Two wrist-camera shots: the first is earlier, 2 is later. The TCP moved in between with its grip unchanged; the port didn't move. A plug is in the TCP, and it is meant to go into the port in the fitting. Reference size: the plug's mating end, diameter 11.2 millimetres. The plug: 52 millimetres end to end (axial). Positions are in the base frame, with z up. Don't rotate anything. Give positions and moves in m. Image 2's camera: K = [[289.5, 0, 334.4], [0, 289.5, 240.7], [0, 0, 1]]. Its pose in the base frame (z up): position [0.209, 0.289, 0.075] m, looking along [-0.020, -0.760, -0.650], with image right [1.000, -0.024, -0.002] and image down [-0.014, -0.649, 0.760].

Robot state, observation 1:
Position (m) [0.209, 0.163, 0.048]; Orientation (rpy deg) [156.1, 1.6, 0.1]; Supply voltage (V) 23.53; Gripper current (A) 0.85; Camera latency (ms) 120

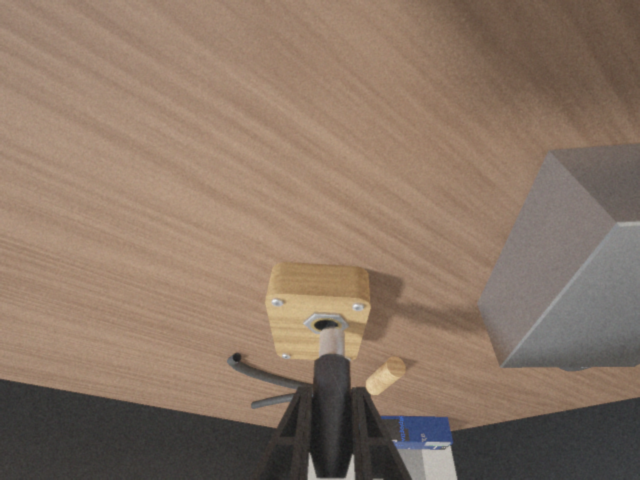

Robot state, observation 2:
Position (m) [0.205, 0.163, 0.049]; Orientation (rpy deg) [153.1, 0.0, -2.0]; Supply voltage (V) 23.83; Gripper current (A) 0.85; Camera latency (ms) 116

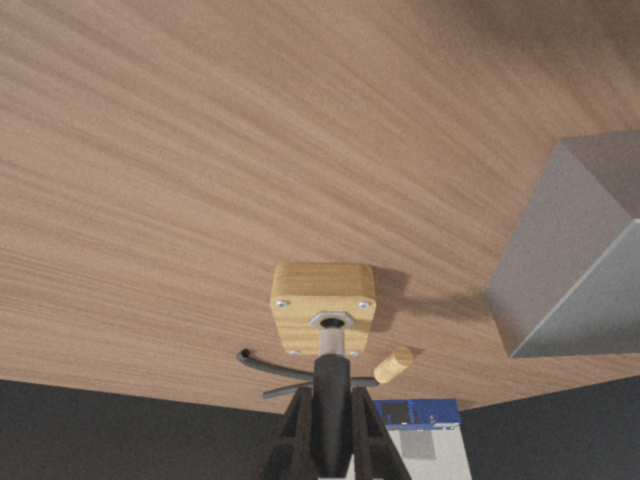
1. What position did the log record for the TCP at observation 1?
[0.209, 0.163, 0.048]
